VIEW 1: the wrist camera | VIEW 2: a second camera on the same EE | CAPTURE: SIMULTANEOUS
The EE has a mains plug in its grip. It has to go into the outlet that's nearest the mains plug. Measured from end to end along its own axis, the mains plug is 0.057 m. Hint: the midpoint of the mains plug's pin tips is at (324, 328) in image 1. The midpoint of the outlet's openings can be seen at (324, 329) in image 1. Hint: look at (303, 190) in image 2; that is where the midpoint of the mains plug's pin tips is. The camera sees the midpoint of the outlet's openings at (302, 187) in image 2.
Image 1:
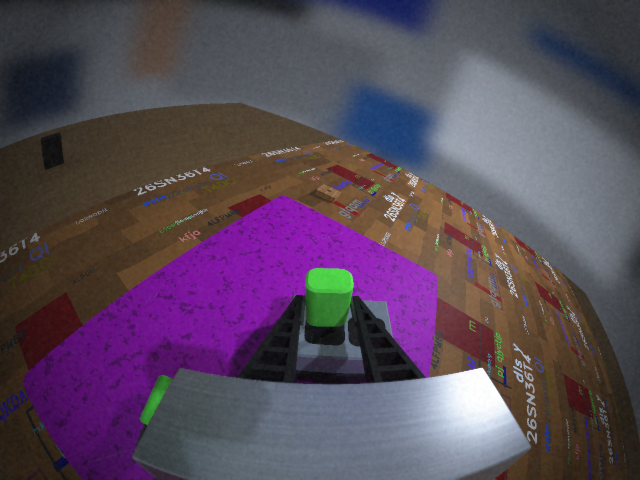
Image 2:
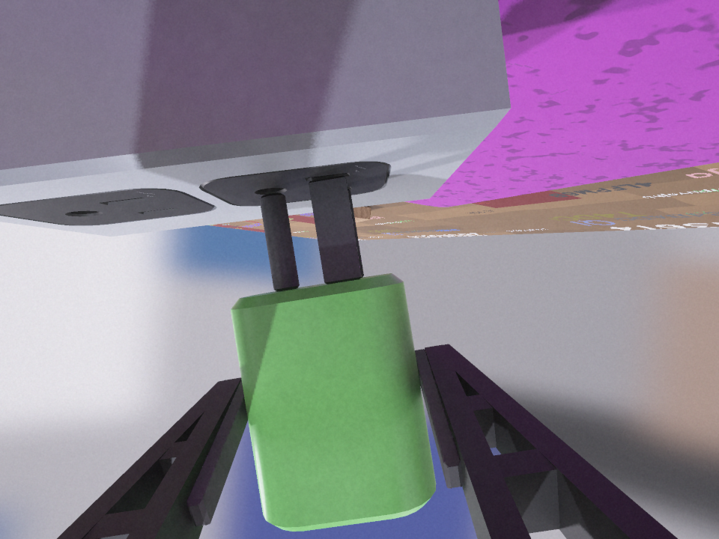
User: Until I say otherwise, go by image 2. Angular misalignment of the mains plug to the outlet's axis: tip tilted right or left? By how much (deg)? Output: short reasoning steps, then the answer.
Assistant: Tip at (303, 190)
50 mm back along its center line: (346, 459)
If it were straight, that would be at (335, 461)
The difference has a component of 11.1 px right
At about 5.49 px/mm, that's 11.1 / 5.49 = 2.0 mm
Its tail end leans asin(2.0 / 50) = 2° that way, so its tip points left
Final answer: Left, 2°
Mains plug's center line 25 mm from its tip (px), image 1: (326, 309)
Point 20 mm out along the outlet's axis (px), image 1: (327, 314)
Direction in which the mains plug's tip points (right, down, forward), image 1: [-0.04, 0.82, 0.58]
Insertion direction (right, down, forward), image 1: [-0.08, 0.81, 0.58]
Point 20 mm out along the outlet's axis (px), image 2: (315, 295)
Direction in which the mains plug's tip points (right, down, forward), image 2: [-0.16, -0.99, 0.00]
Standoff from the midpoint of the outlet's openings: 0.5 mm
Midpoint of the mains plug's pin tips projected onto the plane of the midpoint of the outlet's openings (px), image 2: (303, 187)
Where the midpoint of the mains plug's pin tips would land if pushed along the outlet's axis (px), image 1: (324, 329)
